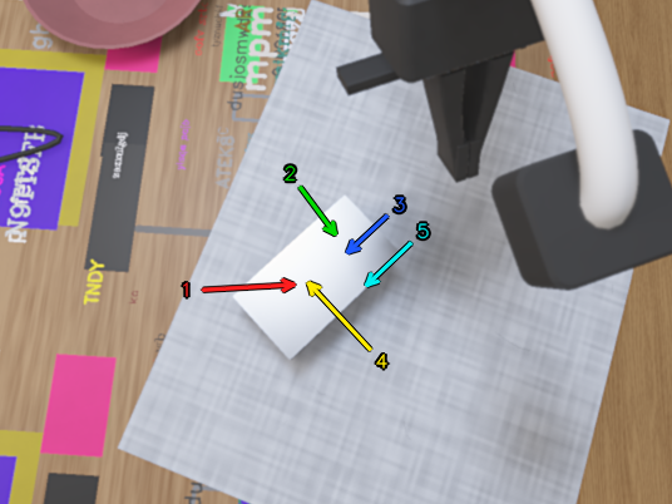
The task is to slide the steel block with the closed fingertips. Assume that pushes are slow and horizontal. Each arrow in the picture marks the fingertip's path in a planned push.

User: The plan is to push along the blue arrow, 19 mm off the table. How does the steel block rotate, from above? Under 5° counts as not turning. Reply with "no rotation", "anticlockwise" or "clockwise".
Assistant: no rotation
